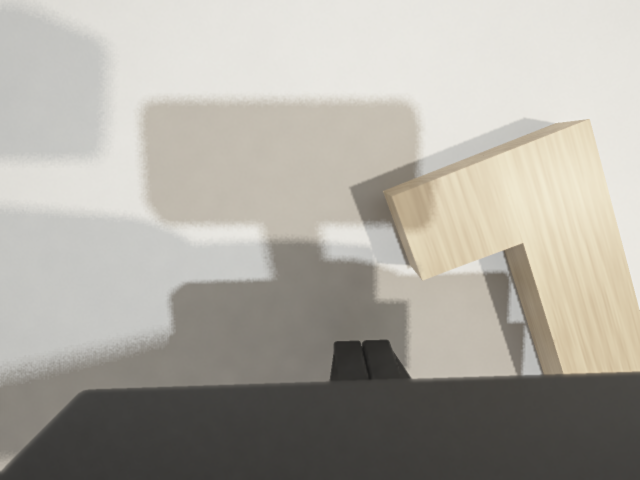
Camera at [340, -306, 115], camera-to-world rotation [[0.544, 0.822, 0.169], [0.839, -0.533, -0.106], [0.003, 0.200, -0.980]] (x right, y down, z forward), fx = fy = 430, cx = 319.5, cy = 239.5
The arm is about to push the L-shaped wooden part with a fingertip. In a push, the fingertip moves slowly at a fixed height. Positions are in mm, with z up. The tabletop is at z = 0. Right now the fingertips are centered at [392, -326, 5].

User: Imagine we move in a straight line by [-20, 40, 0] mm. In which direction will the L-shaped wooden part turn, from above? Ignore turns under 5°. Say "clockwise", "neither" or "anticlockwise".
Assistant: clockwise
